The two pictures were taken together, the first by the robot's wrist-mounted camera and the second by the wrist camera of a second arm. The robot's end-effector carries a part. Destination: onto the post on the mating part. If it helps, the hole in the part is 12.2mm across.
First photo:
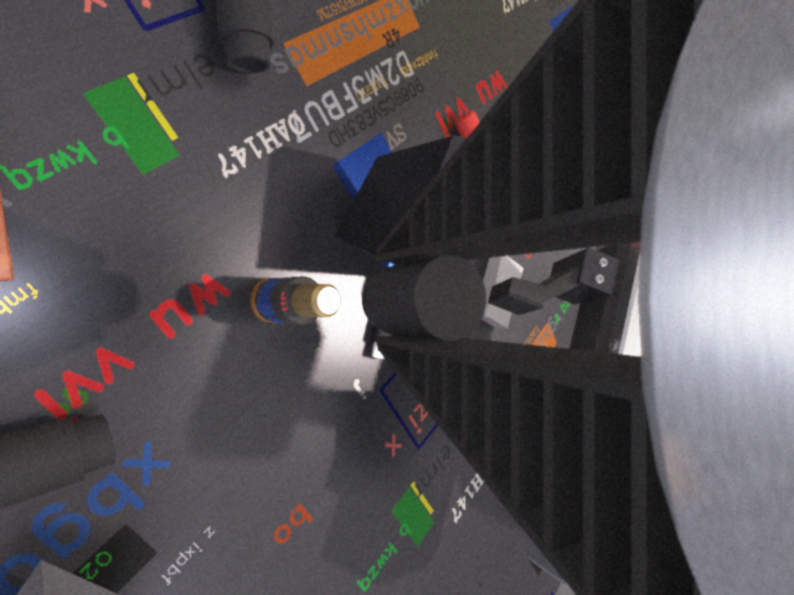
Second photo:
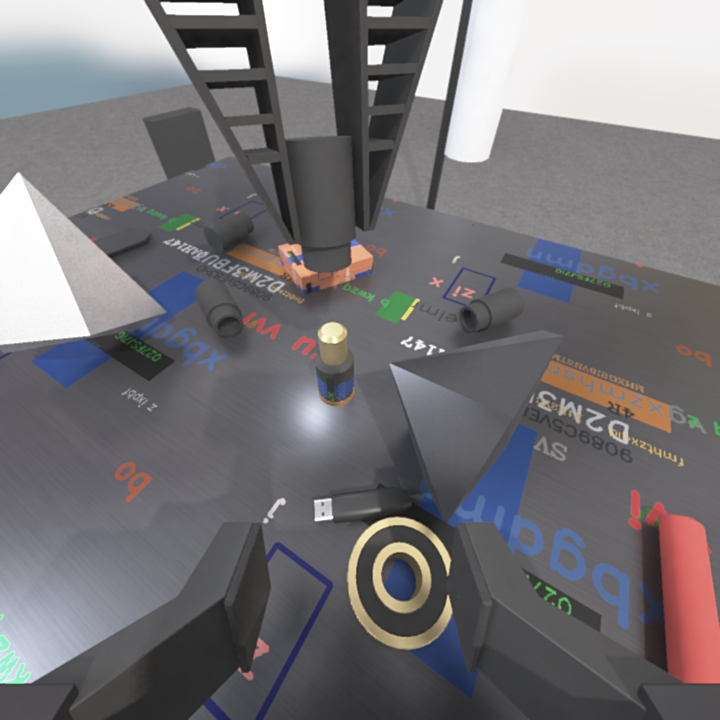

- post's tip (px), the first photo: [329, 300]
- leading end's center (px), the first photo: [386, 300]
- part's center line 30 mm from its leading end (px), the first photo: [441, 298]
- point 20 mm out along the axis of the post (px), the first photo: [364, 300]
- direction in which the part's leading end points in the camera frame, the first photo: [-0.46, 0.02, 0.89]
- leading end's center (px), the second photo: [327, 263]
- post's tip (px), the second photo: [332, 329]
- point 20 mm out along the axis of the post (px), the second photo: [329, 289]
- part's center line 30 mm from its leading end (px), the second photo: [316, 156]
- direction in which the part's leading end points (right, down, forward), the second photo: [0.04, 0.79, 0.61]
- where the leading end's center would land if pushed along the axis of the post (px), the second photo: [332, 330]
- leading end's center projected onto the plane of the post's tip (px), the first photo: [329, 300]

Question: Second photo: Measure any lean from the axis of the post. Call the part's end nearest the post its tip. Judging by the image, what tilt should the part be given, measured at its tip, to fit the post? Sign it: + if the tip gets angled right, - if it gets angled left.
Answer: -2°

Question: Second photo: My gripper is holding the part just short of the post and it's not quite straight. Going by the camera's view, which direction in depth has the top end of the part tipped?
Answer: Away from the camera

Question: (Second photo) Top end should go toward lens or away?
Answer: toward

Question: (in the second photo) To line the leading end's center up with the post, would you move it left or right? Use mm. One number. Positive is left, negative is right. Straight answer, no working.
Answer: 0
